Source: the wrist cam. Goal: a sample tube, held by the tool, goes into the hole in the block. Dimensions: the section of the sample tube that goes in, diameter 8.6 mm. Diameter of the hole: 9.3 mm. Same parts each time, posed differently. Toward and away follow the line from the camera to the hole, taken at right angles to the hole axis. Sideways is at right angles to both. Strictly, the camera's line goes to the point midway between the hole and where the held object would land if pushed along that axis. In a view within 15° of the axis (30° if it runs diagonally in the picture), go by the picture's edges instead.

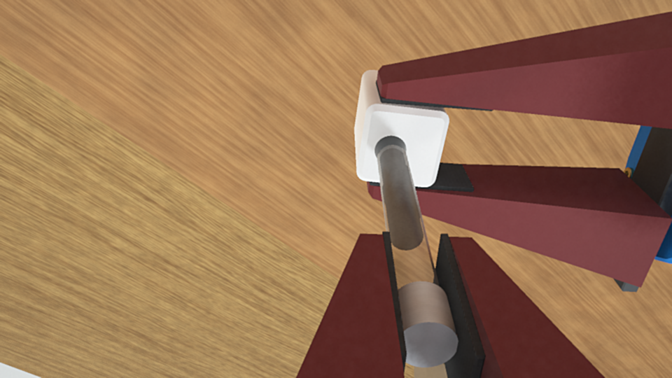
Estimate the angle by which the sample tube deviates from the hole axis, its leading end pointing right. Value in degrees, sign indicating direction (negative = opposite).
0
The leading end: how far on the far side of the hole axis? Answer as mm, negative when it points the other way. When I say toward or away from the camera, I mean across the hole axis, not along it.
0.0
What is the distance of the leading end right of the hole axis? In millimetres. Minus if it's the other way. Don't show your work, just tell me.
0.0
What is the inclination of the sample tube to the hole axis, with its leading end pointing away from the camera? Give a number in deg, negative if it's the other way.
0
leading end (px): (391, 157)
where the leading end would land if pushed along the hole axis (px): (390, 150)

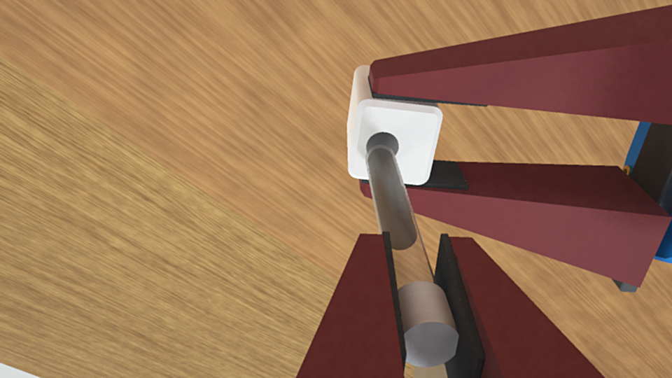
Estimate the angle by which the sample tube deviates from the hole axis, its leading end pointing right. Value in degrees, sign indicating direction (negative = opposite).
-3
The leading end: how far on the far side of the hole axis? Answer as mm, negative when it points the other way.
2.3
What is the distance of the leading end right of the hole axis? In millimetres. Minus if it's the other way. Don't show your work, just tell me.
-1.2
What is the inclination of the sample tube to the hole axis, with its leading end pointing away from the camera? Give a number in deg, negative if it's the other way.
-1
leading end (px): (379, 157)
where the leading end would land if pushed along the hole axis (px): (379, 155)

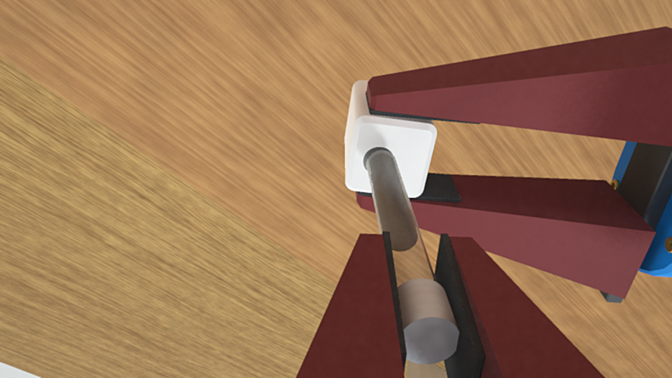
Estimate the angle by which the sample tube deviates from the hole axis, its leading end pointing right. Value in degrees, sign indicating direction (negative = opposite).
-3
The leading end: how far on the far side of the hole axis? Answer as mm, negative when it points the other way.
-1.8
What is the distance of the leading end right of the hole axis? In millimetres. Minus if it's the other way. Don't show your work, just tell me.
0.6
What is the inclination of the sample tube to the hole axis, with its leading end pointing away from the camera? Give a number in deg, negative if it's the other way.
2
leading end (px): (381, 162)
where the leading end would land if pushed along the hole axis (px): (379, 155)

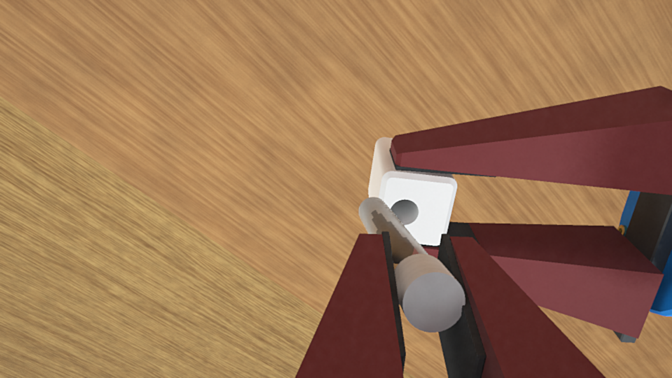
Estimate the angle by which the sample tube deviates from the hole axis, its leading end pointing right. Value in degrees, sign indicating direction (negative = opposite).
-7
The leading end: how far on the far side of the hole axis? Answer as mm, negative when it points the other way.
-9.0
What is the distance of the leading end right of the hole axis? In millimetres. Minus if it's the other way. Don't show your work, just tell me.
-9.3
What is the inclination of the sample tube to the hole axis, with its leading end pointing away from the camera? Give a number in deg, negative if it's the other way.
13
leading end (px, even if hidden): (372, 210)
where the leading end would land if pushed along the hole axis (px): (370, 192)

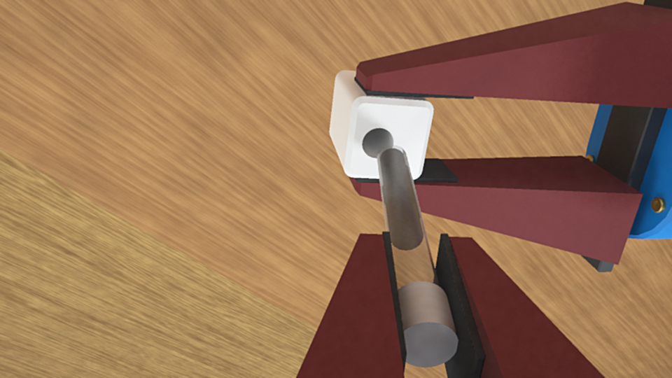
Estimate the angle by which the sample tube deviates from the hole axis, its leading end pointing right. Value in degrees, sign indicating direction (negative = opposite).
9
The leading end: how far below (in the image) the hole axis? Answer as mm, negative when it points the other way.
2.7
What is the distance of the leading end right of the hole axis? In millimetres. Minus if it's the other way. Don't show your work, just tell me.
3.1
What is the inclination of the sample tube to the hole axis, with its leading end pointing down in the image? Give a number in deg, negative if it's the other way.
-4
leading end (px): (391, 157)
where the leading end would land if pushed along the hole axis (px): (388, 151)

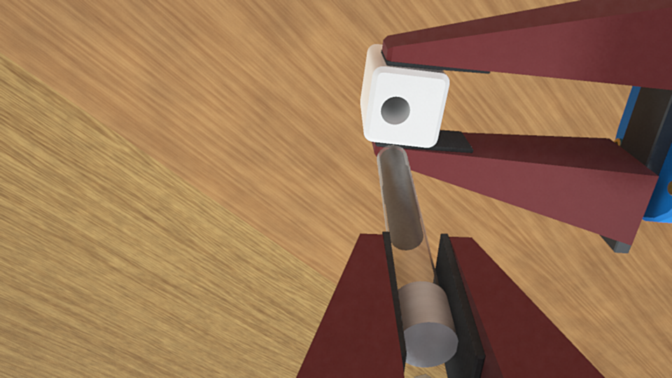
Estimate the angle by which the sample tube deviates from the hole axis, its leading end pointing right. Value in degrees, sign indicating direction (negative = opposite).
1
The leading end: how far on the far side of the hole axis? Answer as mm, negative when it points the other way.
5.5
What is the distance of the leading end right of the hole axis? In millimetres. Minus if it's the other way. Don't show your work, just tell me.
-4.4
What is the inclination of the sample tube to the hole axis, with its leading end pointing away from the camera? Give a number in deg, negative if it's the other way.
-2
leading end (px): (391, 157)
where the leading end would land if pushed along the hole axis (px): (385, 130)

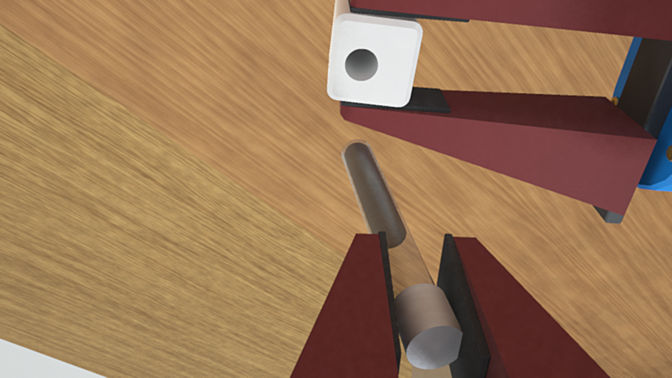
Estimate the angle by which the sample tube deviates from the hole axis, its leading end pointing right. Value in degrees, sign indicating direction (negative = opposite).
-9
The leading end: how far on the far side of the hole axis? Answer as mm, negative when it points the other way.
21.0
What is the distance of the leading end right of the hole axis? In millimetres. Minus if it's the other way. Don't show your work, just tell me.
-3.1
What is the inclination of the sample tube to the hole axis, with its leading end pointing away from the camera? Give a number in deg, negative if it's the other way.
-1
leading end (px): (356, 151)
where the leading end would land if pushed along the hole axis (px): (355, 134)

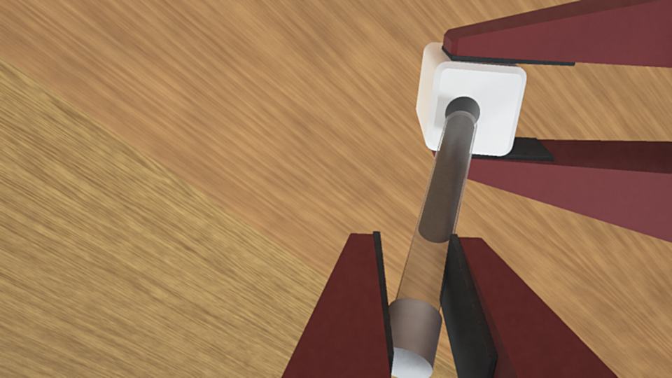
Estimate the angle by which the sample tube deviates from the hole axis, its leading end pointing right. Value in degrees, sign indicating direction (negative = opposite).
23
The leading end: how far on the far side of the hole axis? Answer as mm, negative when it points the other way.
1.4
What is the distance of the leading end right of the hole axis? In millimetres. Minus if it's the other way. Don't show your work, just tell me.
-1.5
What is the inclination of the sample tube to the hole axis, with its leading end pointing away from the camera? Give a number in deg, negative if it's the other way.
-10
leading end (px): (461, 123)
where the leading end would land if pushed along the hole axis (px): (459, 120)
